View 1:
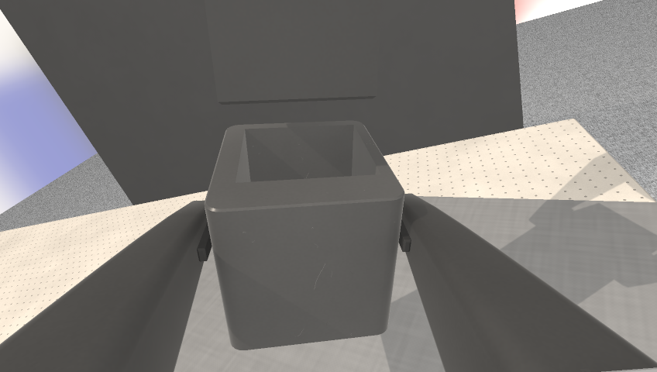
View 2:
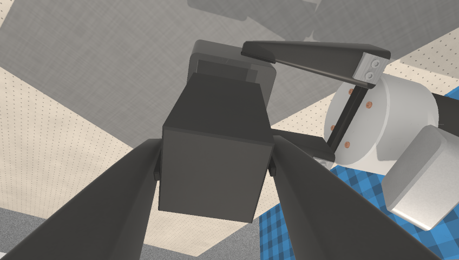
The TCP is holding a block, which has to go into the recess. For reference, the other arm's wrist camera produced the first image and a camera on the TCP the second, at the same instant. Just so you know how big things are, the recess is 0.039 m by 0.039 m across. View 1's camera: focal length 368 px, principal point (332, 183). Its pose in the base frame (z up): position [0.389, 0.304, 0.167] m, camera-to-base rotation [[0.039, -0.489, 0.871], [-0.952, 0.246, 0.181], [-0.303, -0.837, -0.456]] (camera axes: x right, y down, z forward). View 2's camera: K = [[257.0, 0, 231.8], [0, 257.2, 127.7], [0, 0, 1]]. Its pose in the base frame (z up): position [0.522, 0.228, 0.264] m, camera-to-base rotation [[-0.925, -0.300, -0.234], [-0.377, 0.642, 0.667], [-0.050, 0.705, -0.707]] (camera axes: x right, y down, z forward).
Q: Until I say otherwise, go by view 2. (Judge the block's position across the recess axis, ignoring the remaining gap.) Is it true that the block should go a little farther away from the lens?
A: No
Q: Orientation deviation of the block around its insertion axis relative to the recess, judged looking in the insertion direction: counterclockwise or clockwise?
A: counterclockwise
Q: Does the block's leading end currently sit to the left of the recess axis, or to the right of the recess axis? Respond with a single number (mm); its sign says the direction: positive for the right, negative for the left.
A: -2
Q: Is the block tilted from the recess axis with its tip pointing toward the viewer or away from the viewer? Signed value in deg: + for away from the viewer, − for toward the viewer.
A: +1
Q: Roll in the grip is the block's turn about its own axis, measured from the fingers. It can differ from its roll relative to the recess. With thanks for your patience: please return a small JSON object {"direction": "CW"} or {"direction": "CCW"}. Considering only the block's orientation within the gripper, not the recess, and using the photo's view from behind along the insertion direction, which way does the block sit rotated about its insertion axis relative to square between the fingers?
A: {"direction": "CW"}
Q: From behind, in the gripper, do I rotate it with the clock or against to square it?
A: against
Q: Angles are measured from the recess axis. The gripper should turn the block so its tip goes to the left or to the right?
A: So the tip goes to the left.
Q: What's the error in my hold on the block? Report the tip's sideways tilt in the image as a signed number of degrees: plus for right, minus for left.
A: 5°
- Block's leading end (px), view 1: (293, 88)
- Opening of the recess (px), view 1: (304, 148)
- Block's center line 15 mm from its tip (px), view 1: (291, 32)
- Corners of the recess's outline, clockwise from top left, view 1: (244, 129), (353, 124), (381, 174), (235, 182)
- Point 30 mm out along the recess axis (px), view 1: (301, 48)
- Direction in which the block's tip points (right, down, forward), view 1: [0.00, 0.91, 0.41]
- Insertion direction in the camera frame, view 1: [-0.01, 0.87, 0.49]
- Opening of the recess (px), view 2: (222, 93)
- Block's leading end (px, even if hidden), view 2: (221, 108)
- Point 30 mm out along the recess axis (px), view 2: (224, 112)
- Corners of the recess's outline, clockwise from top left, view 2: (197, 59), (258, 70), (244, 123), (189, 115)
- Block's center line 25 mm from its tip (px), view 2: (219, 126)
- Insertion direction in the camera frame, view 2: [-0.07, -0.47, 0.88]
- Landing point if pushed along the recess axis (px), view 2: (220, 96)
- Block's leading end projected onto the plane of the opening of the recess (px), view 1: (296, 148)
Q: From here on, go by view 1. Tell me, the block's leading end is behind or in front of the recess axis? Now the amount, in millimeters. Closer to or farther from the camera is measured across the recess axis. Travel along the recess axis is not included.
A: Behind, 1 mm
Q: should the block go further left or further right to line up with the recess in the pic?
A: further right
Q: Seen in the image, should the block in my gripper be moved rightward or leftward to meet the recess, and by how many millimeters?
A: Rightward, 3 mm
